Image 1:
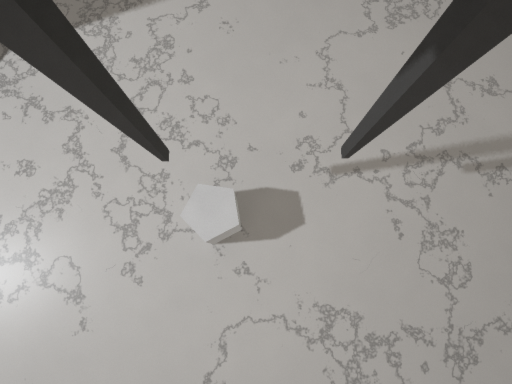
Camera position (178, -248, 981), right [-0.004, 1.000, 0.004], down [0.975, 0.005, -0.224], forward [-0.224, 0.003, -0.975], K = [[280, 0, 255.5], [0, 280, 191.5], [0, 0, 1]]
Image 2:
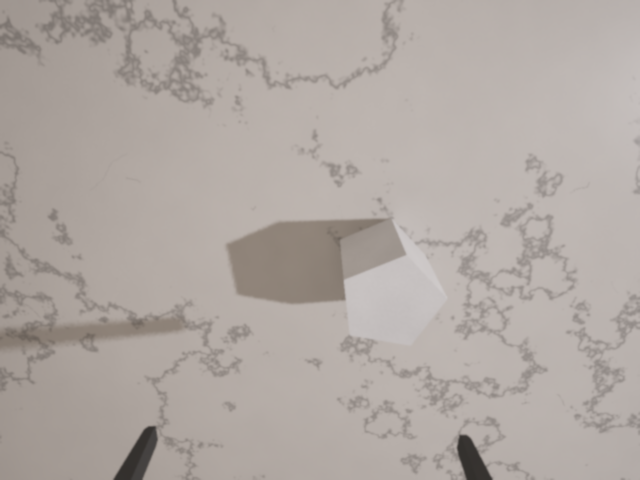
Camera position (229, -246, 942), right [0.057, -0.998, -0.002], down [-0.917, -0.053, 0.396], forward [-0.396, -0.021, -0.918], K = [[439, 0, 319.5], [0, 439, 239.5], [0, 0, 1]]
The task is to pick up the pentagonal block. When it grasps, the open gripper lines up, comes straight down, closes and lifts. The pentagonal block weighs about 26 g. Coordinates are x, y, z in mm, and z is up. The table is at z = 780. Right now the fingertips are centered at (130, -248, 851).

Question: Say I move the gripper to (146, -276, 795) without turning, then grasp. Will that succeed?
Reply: Yes

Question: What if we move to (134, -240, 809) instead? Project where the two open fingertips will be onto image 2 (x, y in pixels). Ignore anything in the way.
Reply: (175, 328) and (406, 335)

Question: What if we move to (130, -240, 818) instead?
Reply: (169, 354) and (409, 361)

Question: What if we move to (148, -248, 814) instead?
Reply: (190, 305) and (435, 313)

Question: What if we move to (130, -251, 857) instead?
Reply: (162, 450) and (476, 458)
